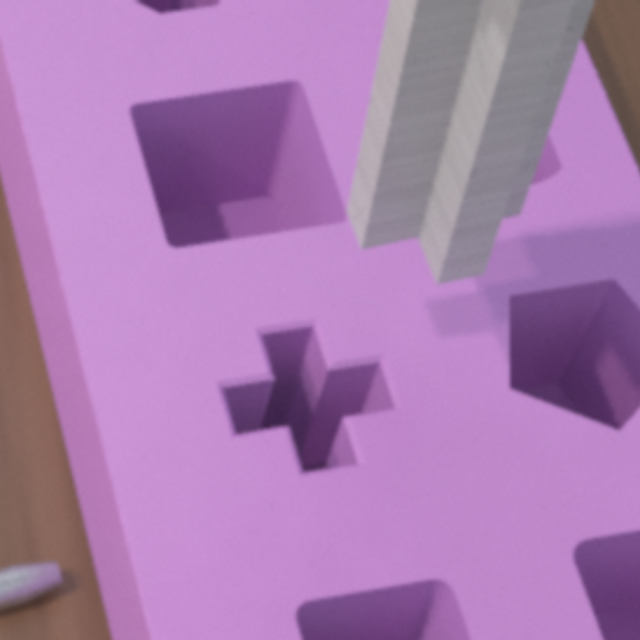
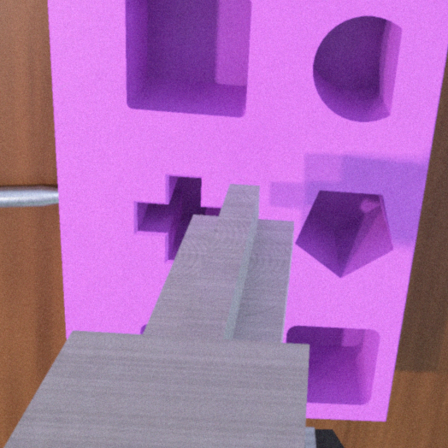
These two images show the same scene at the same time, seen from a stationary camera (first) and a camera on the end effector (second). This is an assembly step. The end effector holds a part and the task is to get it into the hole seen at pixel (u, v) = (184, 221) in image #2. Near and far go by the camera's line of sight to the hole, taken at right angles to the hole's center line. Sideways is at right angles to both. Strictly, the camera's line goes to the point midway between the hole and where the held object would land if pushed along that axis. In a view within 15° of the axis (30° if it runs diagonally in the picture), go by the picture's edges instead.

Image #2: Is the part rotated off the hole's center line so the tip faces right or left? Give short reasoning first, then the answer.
Tip at (243, 231)
50 mm back along its center line: (214, 343)
If it were straight, that would be at (230, 345)
The difference has a component of 16.2 px left
At about 5.36 px/mm, that's 16.2 / 5.36 = 3.0 mm
Its rear end leans asin(3.0 / 50) = 3° that way, so its tip points right
=> right
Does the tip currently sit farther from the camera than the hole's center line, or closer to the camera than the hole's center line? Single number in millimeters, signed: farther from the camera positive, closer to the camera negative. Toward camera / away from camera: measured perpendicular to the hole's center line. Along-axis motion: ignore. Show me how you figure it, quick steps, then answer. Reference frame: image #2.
Image #2: tip at (243, 231), hole at (184, 221)
Image #1: tip at (433, 213), hole at (309, 395)
Let g be the gap along the axis, d the offset away from image #2's camera, and s the offset to the right in image #2
s ≈ 15.9 mm
In image #2 it looks -1.6 mm out along the axis: 0.43 g + 0.9 d - 0.08 s = -1.6
In image #1 it looks 31.6 mm out along the axis: 0.54 g - 0.78 d + 0.31 s = 31.6
Solving: g = 28.9 mm, d = -14.2 mm
=> -14.2
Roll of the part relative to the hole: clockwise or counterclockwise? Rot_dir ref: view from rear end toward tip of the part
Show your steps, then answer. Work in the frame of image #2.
Across its tip, its midline runs from (193, 227) to (293, 234)
Matched to the hole, that would run from (193, 226) to (293, 235)
So it's rolled about 2° counterclockwise
=> counterclockwise
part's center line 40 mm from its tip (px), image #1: (483, 32)
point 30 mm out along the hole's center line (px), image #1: (342, 290)
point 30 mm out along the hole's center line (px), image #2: (169, 271)
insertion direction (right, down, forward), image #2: [-0.06, -0.42, 0.90]
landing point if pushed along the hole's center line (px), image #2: (248, 187)
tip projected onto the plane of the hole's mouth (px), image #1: (394, 318)
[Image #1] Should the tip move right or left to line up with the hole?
left
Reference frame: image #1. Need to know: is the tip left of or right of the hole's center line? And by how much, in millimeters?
right, 8.9 mm
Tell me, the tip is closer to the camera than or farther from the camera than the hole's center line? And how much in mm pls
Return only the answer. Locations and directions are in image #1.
farther, 19.4 mm
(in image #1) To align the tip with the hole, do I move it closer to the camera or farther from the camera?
closer
